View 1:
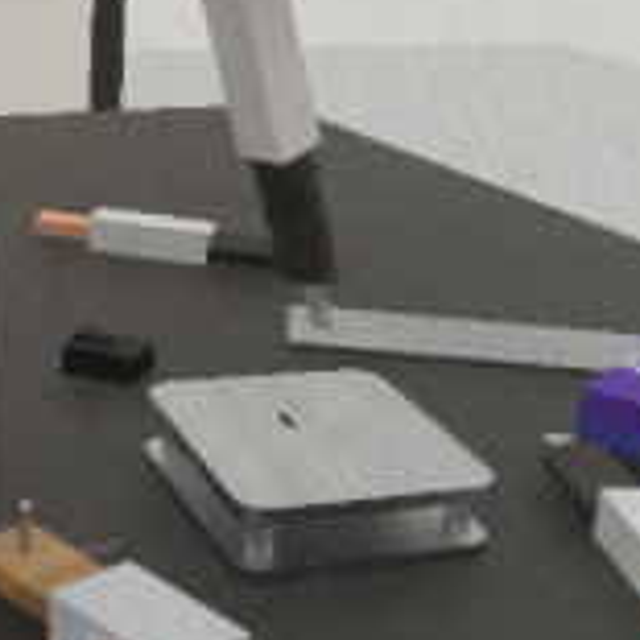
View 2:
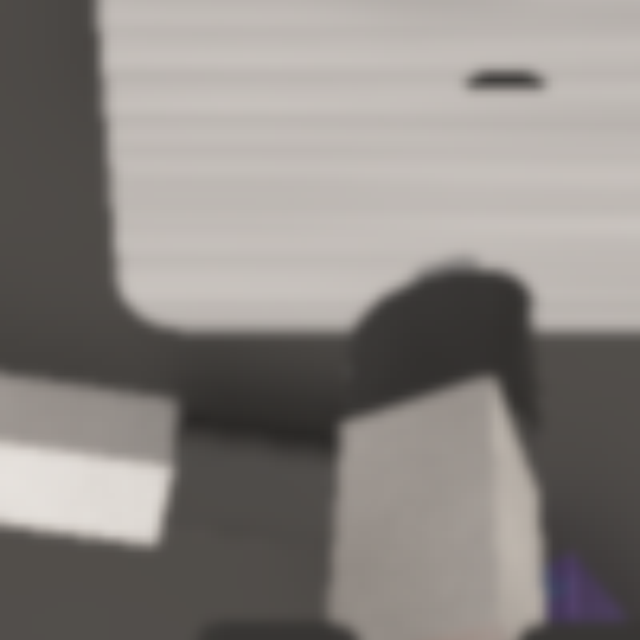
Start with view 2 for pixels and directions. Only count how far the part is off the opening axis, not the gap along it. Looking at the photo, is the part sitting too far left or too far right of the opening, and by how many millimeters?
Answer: Too far left, 5.7 mm
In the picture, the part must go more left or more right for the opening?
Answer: More right
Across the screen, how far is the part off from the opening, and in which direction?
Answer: 5.7 mm to the left
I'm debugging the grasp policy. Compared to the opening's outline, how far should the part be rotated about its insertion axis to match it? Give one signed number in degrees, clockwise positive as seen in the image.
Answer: 21°
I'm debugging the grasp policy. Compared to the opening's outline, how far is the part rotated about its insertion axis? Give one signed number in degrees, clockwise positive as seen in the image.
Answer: -21°
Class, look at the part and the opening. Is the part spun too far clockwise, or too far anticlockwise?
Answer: anticlockwise
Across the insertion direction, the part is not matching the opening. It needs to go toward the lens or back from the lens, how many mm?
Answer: Toward the lens, 2.0 mm.
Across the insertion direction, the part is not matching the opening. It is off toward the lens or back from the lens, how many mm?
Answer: Back from the lens, 2.0 mm.
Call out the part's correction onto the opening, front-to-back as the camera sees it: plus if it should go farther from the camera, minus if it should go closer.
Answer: -2.0 mm
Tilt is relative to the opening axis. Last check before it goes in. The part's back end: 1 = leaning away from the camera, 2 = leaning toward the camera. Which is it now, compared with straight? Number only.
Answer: 2
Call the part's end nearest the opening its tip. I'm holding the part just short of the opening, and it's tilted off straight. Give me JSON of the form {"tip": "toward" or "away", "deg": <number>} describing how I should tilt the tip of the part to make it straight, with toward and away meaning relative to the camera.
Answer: {"tip": "toward", "deg": 19}
